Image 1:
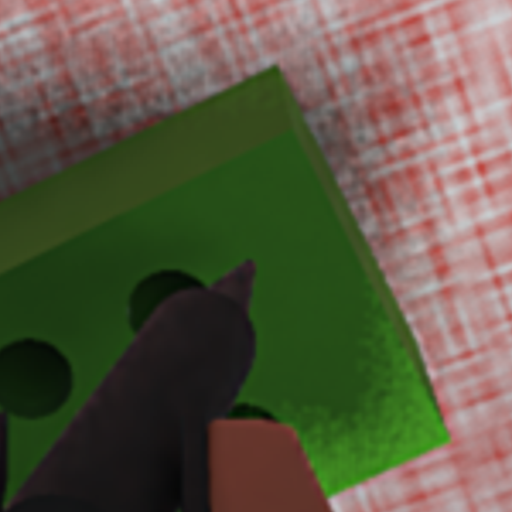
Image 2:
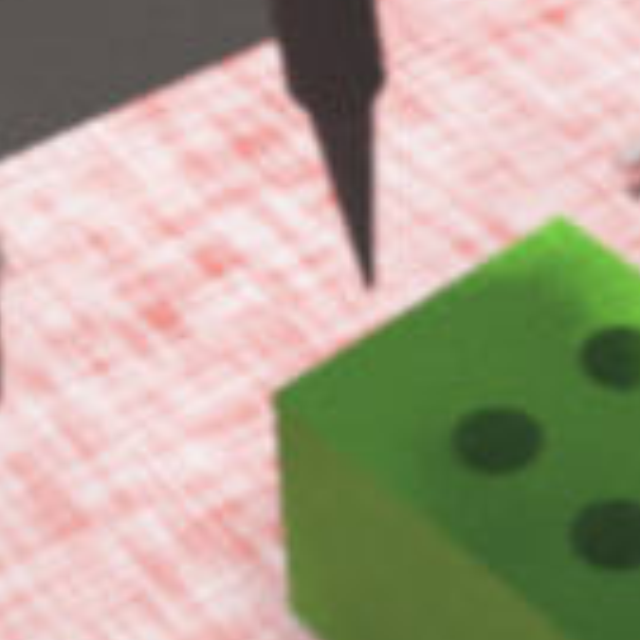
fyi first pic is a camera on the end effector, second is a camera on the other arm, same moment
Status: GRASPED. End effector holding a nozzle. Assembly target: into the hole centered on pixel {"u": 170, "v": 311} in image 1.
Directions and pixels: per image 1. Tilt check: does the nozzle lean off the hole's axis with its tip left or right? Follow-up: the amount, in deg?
9° right
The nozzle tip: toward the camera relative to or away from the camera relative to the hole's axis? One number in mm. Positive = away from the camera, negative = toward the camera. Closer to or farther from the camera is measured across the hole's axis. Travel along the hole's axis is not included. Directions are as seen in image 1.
-9.0
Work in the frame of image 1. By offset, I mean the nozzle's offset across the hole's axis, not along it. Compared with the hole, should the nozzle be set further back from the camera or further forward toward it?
Further back
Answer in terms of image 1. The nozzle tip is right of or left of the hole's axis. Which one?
Right
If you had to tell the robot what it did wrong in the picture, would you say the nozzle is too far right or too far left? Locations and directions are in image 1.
I'd say it's too far right.
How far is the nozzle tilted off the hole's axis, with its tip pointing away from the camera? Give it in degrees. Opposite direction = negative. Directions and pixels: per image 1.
6
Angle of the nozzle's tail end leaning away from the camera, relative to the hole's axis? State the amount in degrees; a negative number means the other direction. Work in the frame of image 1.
-6
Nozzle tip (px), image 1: (249, 266)
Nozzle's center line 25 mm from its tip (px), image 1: (208, 331)
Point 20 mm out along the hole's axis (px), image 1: (170, 383)
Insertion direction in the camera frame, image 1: [0.03, -0.32, 0.95]
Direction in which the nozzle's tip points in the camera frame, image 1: [0.19, -0.22, 0.96]
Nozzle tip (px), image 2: (370, 285)
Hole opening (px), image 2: (496, 440)
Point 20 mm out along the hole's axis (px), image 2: (493, 278)
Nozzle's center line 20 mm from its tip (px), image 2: (346, 144)
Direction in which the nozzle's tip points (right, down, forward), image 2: [0.04, 0.63, 0.78]
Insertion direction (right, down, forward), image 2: [0.00, 0.76, 0.65]
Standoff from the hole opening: 15.2 mm
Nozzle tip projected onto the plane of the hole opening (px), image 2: (376, 406)
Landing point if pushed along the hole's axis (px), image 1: (243, 219)
